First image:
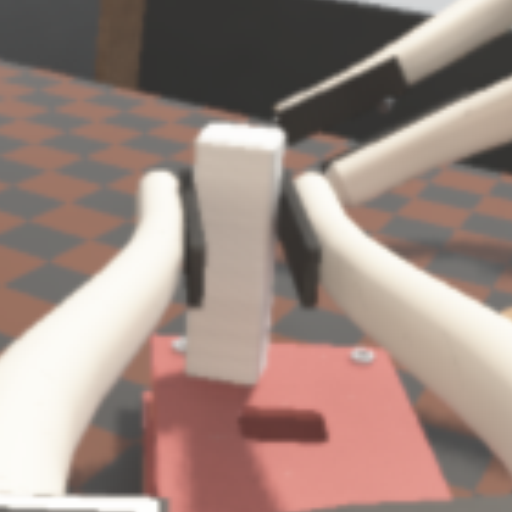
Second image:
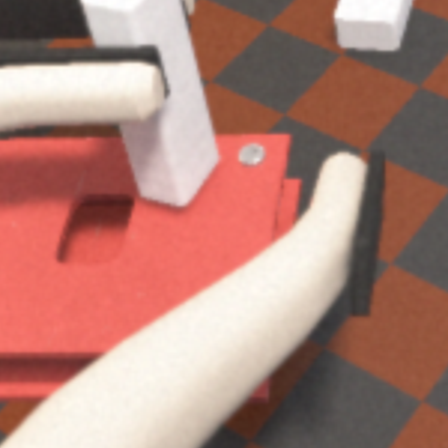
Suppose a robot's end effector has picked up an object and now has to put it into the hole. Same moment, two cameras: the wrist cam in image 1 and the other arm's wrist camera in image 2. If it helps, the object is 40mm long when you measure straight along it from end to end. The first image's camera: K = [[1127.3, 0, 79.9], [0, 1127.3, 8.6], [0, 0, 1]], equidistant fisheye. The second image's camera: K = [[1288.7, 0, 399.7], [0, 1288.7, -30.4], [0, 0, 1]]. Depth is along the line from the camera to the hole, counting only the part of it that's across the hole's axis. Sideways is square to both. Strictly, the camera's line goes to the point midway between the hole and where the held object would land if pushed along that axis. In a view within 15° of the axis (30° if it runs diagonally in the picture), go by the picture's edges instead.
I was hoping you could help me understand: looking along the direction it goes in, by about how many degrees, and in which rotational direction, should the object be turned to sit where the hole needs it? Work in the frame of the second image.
18.2° counterclockwise

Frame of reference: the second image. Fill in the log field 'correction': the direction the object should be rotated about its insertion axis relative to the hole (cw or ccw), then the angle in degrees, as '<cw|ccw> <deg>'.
ccw 18.2

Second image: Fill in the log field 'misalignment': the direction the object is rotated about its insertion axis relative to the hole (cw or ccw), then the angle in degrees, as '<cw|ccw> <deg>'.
cw 18.2

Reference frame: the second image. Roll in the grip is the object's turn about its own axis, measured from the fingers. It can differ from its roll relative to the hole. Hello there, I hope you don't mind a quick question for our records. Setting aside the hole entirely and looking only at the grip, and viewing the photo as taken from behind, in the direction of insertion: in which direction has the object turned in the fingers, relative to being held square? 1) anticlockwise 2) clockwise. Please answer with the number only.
2

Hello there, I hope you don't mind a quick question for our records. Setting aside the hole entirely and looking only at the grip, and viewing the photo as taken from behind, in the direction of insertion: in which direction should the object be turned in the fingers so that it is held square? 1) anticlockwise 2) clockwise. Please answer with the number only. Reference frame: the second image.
1

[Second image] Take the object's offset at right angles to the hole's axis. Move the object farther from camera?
No

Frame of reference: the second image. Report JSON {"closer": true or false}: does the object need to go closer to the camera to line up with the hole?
{"closer": true}

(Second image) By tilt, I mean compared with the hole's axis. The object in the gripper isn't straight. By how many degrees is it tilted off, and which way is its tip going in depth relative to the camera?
3.6°, tip toward the camera

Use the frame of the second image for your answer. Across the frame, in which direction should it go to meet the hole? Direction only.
left

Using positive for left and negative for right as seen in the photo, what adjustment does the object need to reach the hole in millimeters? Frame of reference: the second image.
+15.0 mm
